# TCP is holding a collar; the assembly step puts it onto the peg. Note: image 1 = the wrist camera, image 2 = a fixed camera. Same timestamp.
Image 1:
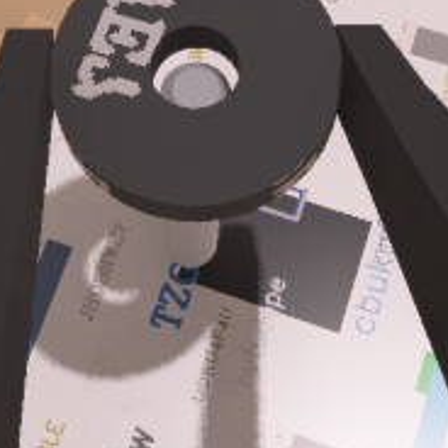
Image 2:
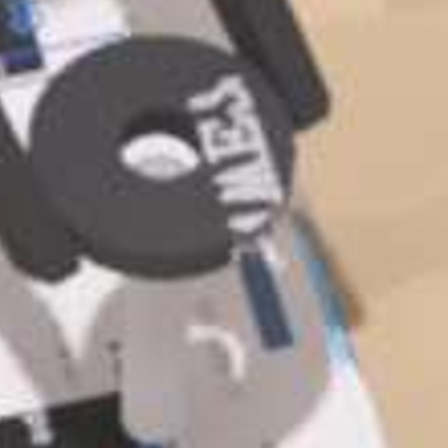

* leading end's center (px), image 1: x=196, y=87
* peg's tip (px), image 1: x=195, y=89
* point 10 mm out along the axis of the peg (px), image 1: x=197, y=44
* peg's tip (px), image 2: x=159, y=175
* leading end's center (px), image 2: x=158, y=170
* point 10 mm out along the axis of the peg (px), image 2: x=161, y=121
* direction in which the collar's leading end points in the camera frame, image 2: [-0.01, 0.55, 0.83]
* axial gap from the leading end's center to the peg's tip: 0.8 mm
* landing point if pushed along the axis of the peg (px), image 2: x=158, y=174
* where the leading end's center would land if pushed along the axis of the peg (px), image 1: x=196, y=91

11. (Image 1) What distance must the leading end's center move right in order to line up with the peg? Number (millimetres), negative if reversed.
0.0
